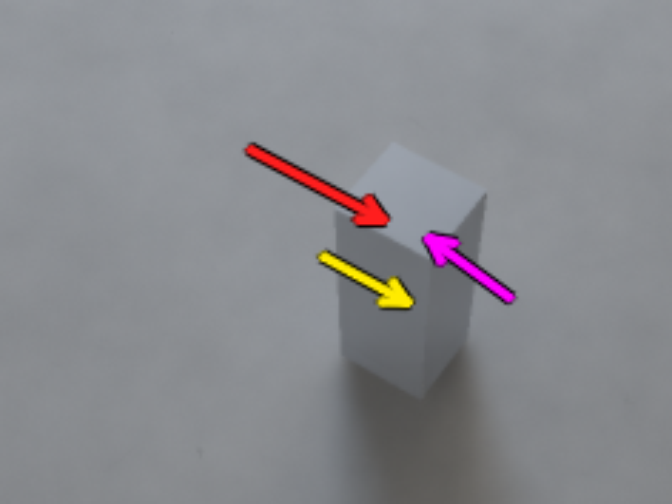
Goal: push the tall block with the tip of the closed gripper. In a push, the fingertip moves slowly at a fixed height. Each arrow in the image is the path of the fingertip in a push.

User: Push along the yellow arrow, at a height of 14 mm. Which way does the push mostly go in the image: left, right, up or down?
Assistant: right

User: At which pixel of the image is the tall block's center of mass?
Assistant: (407, 279)

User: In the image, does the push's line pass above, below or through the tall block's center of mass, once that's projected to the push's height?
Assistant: Above it

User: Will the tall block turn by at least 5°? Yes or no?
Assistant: Yes
